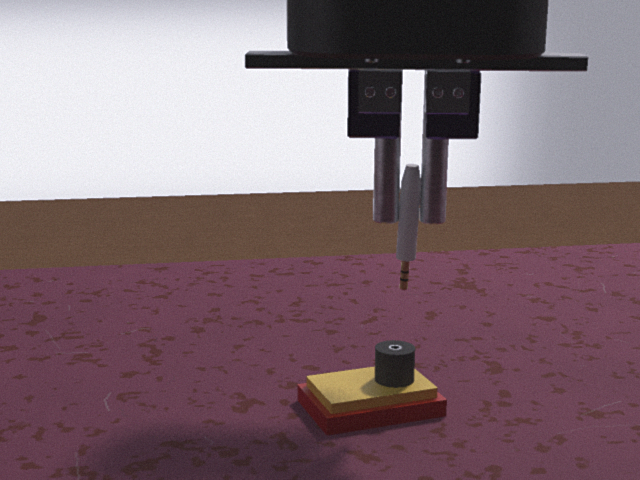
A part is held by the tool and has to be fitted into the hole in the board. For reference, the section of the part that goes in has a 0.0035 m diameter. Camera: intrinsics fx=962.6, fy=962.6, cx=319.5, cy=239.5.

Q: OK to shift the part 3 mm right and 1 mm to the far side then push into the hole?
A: Not yet. That move goes the wrong way. Tilt the part's tail end 2° left and 3° to the far side, pivoting on its tip. Move the part 3 mm left and 1 mm to the far side. Then slide it straight in.
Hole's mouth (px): (395, 347)
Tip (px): (403, 289)
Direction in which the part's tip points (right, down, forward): [-0.04, 0.95, 0.31]

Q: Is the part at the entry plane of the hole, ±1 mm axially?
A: No
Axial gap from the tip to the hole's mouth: 27 mm
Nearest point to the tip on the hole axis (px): (396, 288)
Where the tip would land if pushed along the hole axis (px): (401, 348)
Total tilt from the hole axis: 4°
